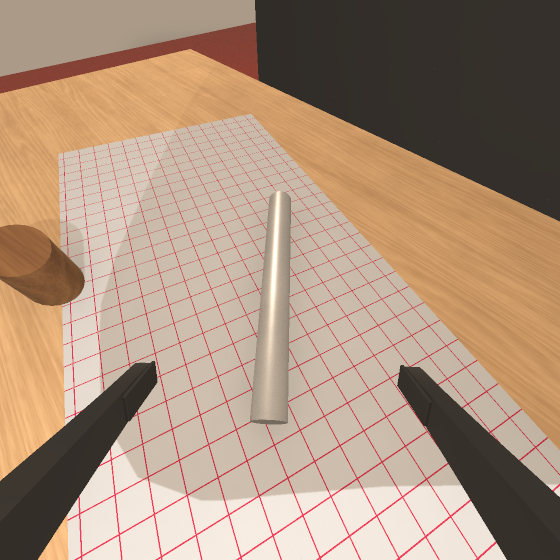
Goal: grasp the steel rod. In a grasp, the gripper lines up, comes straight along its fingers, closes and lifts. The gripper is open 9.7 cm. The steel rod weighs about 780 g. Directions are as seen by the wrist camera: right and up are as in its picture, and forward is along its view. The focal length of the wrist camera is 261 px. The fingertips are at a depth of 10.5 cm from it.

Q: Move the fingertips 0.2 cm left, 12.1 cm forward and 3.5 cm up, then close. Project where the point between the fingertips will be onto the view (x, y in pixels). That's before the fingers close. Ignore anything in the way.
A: (276, 282)

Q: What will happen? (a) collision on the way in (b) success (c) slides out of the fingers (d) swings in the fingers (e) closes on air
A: b

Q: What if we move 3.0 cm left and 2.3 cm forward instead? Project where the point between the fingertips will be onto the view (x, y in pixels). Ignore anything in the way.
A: (217, 356)

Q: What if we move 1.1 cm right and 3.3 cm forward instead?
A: (299, 350)

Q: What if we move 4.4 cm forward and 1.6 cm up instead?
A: (278, 317)

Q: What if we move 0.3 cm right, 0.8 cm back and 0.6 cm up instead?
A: (285, 365)
